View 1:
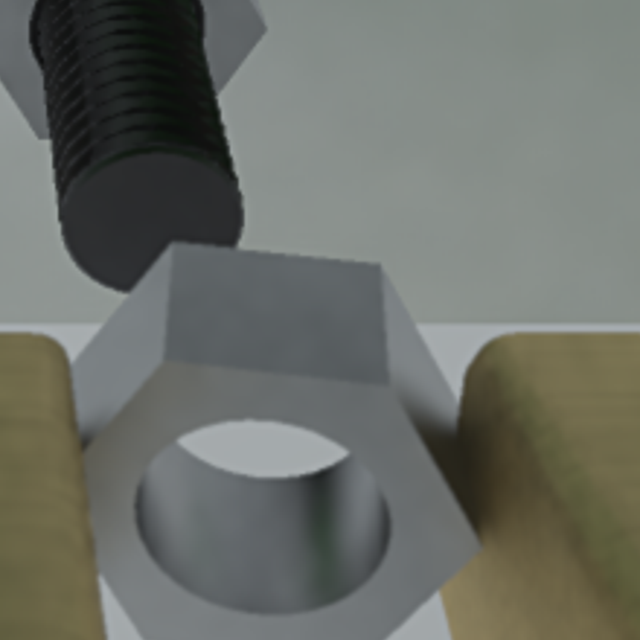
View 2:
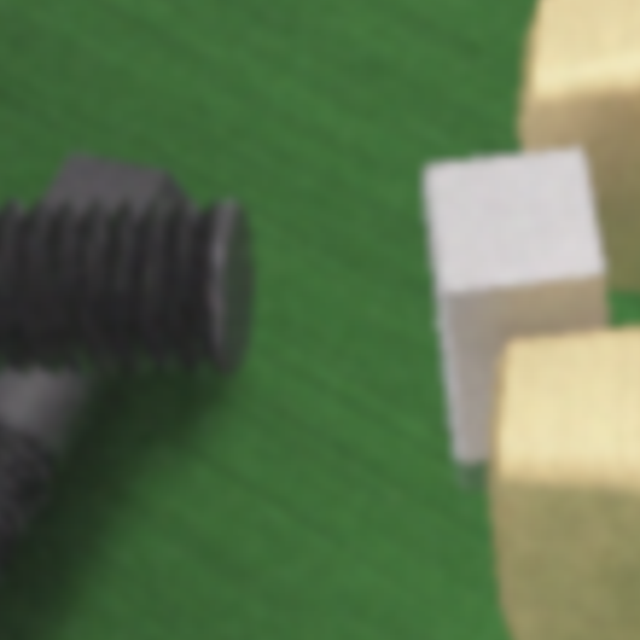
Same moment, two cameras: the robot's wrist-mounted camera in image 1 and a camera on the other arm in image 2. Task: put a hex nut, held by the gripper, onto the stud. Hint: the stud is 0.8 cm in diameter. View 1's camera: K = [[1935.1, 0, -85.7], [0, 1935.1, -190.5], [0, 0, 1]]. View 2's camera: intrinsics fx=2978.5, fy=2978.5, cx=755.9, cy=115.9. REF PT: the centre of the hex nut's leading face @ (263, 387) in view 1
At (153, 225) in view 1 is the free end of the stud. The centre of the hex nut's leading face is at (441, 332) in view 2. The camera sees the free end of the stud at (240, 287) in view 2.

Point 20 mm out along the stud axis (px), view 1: (222, 603)
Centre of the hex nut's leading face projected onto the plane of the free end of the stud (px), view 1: (227, 236)
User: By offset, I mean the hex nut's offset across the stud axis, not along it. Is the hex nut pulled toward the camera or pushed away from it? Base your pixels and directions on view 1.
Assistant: pushed
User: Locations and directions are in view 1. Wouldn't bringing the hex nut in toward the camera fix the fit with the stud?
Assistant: Yes
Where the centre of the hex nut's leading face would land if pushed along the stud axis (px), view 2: (228, 331)
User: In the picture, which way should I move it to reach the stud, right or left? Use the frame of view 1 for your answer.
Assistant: left
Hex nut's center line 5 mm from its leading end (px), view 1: (261, 482)
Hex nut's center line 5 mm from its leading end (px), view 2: (557, 318)
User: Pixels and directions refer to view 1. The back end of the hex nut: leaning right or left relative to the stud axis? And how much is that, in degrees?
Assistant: 10° left
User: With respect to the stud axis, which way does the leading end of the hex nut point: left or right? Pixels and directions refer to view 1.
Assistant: Right
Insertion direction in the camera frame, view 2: [-1.00, 0.00, 0.01]
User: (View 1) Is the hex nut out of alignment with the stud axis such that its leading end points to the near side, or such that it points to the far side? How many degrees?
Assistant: 2° to the far side
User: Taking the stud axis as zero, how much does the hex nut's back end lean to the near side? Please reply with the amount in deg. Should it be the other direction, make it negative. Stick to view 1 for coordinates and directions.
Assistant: 2
